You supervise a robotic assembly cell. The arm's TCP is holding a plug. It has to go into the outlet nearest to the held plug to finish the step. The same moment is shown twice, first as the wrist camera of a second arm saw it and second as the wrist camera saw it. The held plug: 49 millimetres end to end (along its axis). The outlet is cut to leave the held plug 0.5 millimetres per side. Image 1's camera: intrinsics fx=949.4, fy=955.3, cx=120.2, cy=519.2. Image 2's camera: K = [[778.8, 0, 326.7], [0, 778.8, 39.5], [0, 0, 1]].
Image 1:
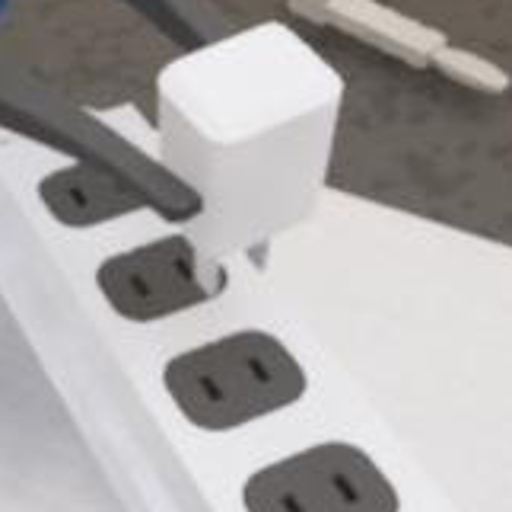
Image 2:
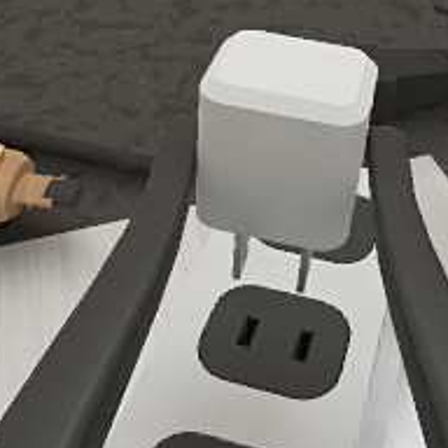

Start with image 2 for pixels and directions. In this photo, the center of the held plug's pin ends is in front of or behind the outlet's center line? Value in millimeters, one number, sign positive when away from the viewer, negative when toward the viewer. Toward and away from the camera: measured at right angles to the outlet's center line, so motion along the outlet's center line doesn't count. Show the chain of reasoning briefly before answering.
Image 2: tip at [271, 275], outlet at [275, 338]
Image 1: tip at [230, 275], outlet at [234, 378]
Let g be the gap along the axis, d the offset away from image 2's camera, and s the offset to the right in image 2
s ≈ -1.6 mm
In image 2 it looks 11.5 mm out along the axis: 0.6 g + 0.8 d + 0.01 s = 11.5
In image 1 it looks 21.6 mm out along the axis: 0.65 g - 0.5 d - 0.58 s = 21.6
Solving: g = 27.2 mm, d = -6.0 mm
So: -6.0
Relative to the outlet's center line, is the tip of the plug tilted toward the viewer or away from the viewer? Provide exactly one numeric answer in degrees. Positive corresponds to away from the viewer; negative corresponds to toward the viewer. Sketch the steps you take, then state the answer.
Tip at [271, 275]
30 mm back along its center line: [283, 155]
If it were straight, that would be at [277, 158]
The difference has a component of 3.8 px away from the viewer
At about 3.76 px/mm, that's 3.8 / 3.76 = 1.0 mm
Its top leans asin(1.0 / 30) = 2° that way, so its tip points toward the viewer
So: -2
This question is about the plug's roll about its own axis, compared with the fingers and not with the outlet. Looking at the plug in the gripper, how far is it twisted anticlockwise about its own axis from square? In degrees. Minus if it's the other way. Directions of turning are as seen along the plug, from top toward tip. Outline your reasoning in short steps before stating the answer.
Across its tip, its midline runs from [236, 268] to [306, 282]
Square in the fingers, that would run from [235, 272] to [307, 277]
So it's rolled about 10° clockwise
So: -10
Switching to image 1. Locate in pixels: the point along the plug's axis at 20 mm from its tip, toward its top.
[237, 203]
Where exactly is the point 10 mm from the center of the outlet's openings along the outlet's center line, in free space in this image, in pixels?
[238, 349]
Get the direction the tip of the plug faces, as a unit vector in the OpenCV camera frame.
[0.03, 0.48, 0.87]
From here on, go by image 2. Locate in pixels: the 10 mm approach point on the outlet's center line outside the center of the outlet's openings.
[277, 308]
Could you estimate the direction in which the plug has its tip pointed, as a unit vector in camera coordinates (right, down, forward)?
[-0.11, 0.86, 0.50]
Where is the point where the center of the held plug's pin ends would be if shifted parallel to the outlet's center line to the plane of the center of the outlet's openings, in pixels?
[266, 362]
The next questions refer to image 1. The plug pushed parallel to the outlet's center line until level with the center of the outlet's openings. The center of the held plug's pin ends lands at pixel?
[221, 360]
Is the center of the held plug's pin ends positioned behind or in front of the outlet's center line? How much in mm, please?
behind, 5.1 mm
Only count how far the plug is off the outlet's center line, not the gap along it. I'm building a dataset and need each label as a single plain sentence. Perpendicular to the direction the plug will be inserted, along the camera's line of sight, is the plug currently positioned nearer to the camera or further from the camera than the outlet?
It is positioned further from the camera.
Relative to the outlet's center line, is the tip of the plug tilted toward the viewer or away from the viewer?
away
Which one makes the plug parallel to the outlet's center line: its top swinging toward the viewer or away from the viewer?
away
